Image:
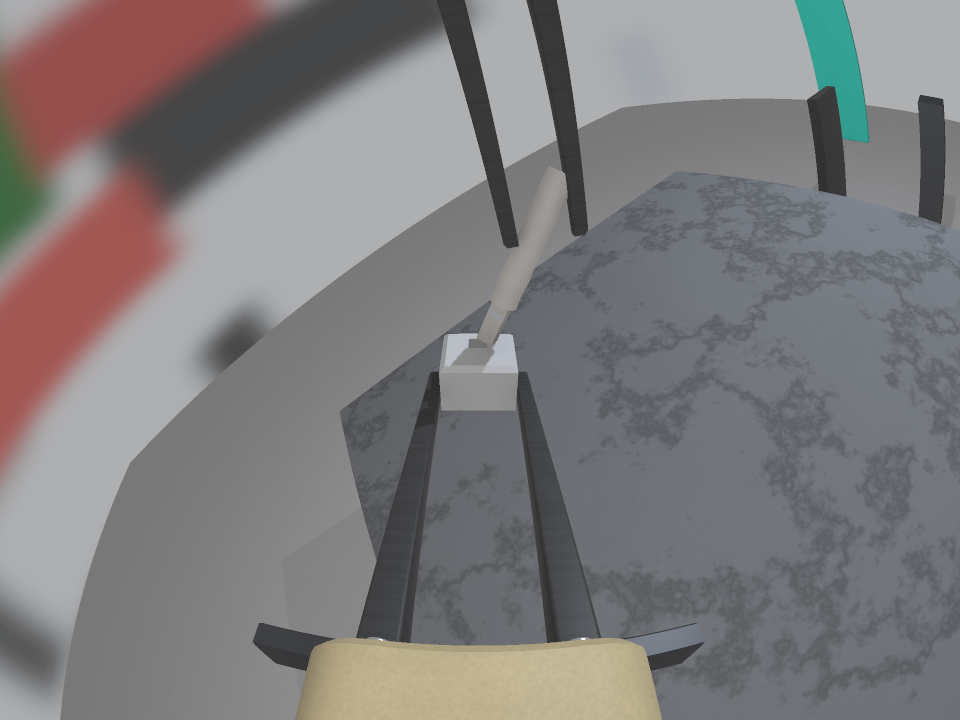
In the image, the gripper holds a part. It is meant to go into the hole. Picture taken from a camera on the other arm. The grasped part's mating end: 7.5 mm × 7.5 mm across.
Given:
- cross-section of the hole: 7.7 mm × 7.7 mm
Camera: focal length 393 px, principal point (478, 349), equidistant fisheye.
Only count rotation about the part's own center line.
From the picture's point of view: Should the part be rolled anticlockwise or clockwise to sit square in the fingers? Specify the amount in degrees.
Anticlockwise, 25°
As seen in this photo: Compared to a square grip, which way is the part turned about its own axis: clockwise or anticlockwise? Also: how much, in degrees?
Clockwise, 25°
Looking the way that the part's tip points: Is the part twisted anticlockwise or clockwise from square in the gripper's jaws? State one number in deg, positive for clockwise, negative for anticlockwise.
+25
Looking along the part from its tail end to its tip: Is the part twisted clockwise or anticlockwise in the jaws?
Clockwise
